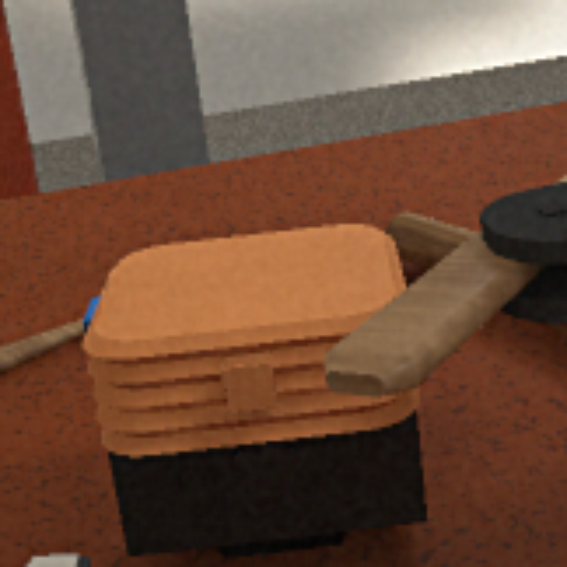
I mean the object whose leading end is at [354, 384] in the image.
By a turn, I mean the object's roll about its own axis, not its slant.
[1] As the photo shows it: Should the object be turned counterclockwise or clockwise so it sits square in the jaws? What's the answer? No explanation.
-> Clockwise
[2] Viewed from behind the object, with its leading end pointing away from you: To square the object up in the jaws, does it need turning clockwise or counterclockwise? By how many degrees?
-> Counterclockwise, 4°
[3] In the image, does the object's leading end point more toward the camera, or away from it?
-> Toward
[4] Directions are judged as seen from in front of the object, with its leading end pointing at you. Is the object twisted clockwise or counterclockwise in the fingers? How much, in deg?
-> Counterclockwise, 4°
